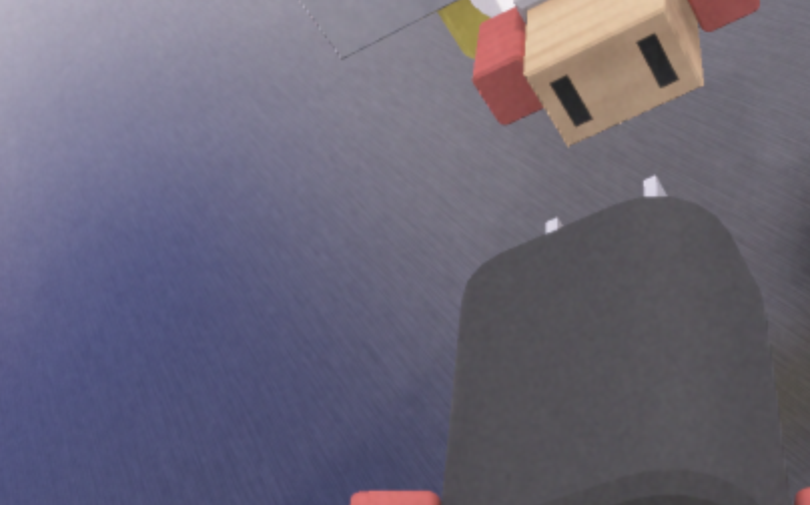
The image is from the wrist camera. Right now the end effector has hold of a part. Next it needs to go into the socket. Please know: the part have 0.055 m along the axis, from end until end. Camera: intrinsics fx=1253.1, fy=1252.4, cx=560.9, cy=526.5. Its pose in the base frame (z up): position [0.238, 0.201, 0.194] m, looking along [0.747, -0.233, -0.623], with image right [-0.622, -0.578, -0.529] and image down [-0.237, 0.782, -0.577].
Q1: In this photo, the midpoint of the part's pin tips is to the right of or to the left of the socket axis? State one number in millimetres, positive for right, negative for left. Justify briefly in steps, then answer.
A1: Tip at (612, 217), socket at (614, 81)
Gap along the axis ≈ 28.4 mm
Pushed straight in, it lands at (610, 83)
Its miss has a component of 3.9 px left
Scale that way ≈ 7.57 px/mm
Offset = 3.9 / 7.57 = 0.5 mm
Final answer: -0.5
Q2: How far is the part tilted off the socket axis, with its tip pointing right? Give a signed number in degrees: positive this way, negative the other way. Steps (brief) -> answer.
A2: Tip at (612, 217)
30 mm back along its center line: (614, 398)
If it were straight, that would be at (614, 398)
The difference has a component of 0.2 px right
At about 9.71 px/mm, that's 0.2 / 9.71 = 0.0 mm
Its rear end leans asin(0.0 / 30) = 0° that way
Final answer: 0
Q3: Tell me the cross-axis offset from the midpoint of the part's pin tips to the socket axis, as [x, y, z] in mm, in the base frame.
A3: [-0.4, -0.4, 0.0]
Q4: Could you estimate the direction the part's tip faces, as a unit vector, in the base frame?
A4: [0.64, -0.76, 0.05]
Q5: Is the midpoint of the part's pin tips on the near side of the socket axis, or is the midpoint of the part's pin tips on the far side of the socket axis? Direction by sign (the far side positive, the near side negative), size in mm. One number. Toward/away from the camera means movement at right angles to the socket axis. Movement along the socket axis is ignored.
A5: 0.3
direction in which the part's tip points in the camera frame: [0.02, -0.78, 0.63]
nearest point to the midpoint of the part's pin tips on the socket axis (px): (616, 215)
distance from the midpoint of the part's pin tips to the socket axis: 0.6 mm
